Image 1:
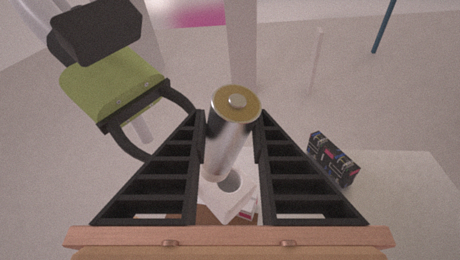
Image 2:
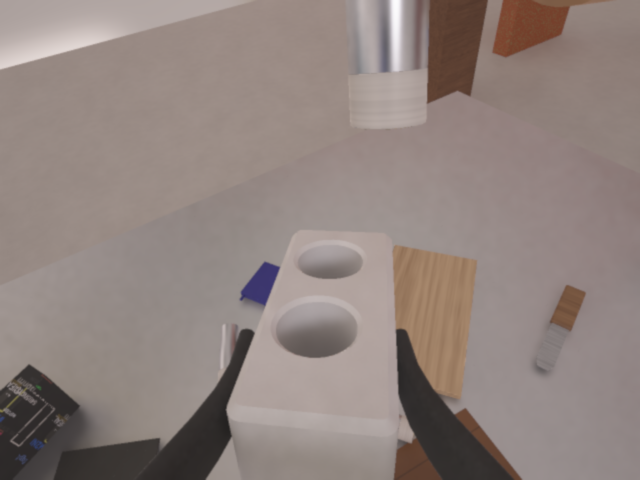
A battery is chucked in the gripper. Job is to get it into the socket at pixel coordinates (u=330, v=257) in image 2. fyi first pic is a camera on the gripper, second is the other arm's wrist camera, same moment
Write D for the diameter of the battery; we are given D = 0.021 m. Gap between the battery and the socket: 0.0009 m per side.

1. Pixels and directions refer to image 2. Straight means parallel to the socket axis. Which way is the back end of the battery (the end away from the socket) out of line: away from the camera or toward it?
Away from the camera

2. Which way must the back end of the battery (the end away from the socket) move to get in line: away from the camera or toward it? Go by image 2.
Toward it

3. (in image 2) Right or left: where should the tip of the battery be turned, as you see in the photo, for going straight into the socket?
left

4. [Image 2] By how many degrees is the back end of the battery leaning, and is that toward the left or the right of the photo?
2.9°, toward the left.

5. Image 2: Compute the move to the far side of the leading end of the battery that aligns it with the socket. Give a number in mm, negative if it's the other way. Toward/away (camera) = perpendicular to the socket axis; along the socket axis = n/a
3.3

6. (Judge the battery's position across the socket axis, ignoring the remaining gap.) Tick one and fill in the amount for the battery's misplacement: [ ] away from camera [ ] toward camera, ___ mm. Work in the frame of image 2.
Toward camera, 3.3 mm
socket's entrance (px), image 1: (229, 179)
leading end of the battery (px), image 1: (214, 168)
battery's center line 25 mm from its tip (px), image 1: (219, 151)
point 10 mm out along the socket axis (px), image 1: (230, 175)
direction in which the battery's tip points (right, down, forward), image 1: [-0.19, 0.53, 0.83]
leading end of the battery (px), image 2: (387, 124)
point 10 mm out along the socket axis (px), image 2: (329, 232)
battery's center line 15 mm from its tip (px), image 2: (387, 66)
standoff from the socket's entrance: 47.0 mm
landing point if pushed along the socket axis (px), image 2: (380, 264)
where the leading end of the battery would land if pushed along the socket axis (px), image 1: (213, 190)

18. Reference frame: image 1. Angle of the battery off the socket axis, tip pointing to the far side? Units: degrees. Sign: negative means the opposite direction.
1.3
